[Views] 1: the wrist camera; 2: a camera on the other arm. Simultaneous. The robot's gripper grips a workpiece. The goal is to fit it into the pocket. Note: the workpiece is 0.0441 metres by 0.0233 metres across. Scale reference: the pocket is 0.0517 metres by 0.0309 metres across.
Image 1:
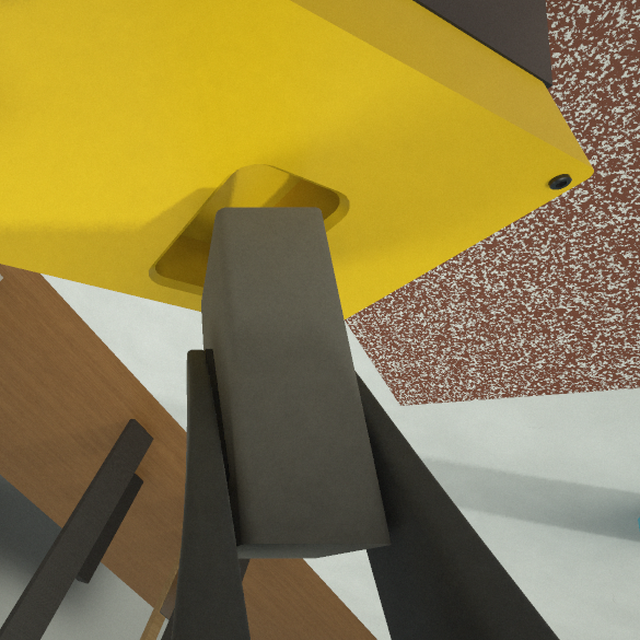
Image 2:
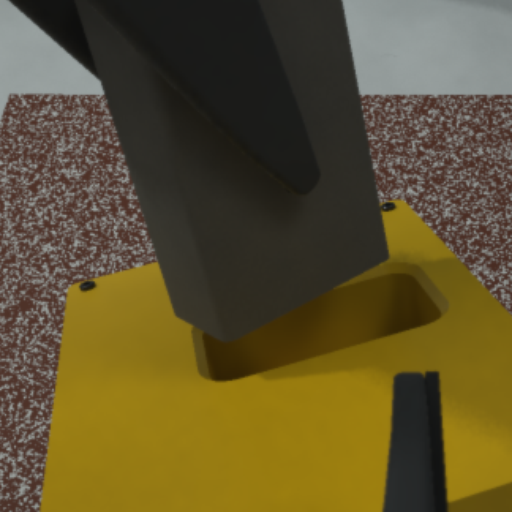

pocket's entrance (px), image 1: (239, 245)
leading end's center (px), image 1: (253, 264)
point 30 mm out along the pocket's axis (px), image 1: (249, 345)
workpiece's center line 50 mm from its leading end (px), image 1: (276, 466)
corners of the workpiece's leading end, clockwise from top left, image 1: (216, 207), (324, 207), (279, 307), (200, 307)
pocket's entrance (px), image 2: (317, 316)
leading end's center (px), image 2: (284, 284)
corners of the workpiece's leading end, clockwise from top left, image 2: (170, 313), (330, 236), (394, 256), (227, 344)
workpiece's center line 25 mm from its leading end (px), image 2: (257, 176)
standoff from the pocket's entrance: 9.9 mm
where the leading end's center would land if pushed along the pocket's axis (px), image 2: (294, 323)
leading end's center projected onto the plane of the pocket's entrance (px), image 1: (249, 233)
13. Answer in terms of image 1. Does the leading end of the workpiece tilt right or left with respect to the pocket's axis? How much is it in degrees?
0 degrees
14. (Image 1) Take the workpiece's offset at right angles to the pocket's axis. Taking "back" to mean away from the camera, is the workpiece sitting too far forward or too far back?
too far forward
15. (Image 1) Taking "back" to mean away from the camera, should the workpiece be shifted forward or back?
back
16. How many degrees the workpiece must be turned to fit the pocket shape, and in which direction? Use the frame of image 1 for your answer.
26° clockwise
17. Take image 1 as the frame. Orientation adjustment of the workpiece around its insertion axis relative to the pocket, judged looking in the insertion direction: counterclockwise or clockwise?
clockwise
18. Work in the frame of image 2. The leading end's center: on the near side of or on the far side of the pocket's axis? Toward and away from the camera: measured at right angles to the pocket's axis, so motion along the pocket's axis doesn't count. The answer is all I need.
near side
